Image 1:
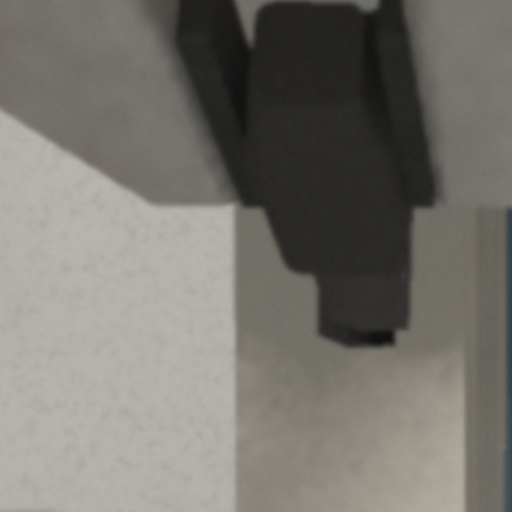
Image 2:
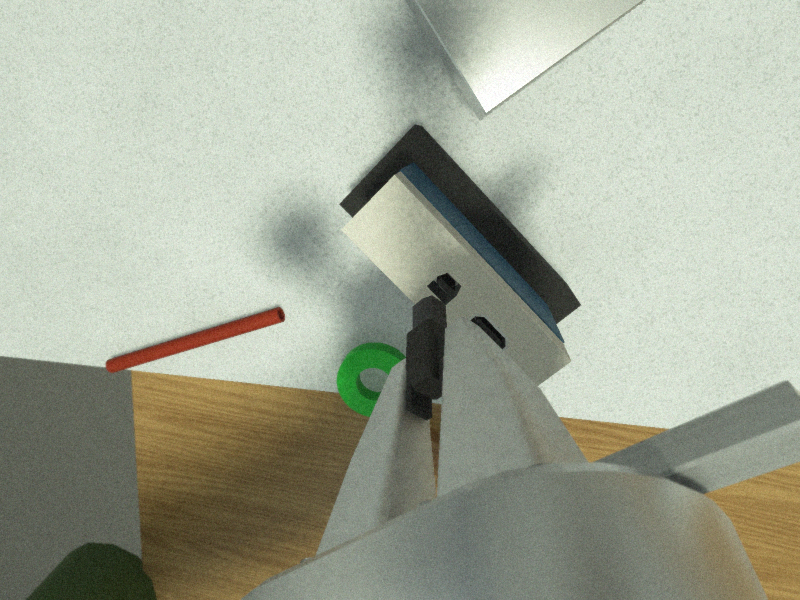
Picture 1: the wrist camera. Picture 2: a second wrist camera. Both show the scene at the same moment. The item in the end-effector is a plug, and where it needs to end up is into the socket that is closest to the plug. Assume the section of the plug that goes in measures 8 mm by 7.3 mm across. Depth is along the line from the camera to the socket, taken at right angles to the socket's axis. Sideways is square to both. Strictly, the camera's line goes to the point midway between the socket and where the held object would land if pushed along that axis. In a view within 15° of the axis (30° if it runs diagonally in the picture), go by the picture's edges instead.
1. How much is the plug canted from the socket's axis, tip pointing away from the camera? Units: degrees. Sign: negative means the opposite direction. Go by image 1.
4
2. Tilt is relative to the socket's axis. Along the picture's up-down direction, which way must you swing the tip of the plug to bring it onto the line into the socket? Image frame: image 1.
Upward
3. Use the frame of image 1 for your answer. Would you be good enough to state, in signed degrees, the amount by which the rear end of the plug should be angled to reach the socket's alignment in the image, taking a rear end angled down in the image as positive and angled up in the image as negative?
+24°
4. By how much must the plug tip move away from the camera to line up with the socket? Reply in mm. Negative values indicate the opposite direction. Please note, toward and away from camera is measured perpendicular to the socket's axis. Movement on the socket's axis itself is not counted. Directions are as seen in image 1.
5
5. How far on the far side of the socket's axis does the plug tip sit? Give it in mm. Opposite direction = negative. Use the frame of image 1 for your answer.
-5
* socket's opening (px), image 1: [356, 302]
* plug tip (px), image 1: [370, 291]
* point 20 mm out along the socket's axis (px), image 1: [261, 262]
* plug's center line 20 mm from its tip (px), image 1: [333, 152]
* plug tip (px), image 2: [430, 305]
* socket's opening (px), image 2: [445, 287]
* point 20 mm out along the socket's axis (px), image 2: [442, 309]
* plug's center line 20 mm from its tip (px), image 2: [431, 356]
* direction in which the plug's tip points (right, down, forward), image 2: [0.03, -0.68, 0.73]
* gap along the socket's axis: 9 mm
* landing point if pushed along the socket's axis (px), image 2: [432, 296]
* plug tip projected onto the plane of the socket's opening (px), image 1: [405, 307]
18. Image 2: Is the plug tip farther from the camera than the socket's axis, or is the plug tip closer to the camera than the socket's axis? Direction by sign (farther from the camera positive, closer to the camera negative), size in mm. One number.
4
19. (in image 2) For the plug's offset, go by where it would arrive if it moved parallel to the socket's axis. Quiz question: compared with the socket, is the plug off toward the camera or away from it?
Away from it
